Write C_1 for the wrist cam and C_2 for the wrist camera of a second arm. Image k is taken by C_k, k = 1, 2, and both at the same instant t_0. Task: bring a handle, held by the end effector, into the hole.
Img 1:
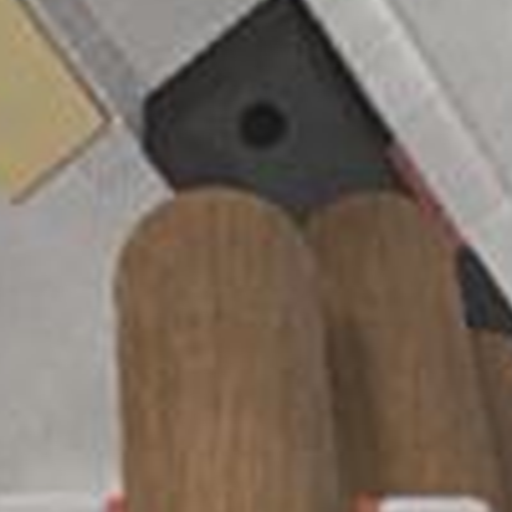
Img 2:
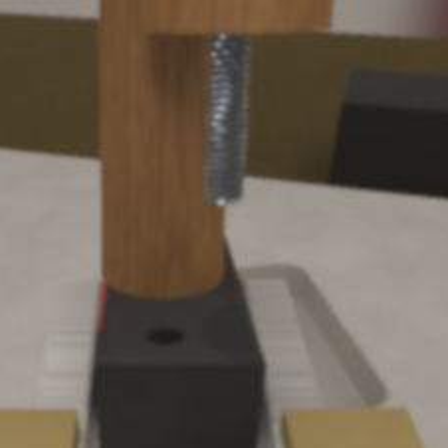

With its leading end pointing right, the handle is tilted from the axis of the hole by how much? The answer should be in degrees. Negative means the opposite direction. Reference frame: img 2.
1.5
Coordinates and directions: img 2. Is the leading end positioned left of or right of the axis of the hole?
right
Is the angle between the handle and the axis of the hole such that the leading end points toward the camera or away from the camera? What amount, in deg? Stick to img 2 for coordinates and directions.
away, 0.2°
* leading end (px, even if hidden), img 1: (211, 222)
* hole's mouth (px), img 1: (262, 127)
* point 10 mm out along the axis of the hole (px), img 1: (264, 153)
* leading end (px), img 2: (223, 199)
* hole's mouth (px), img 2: (164, 334)
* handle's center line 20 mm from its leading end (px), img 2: (229, 45)
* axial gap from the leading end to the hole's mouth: 23.3 mm
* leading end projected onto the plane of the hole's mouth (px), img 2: (215, 338)
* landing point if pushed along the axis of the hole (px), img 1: (209, 156)
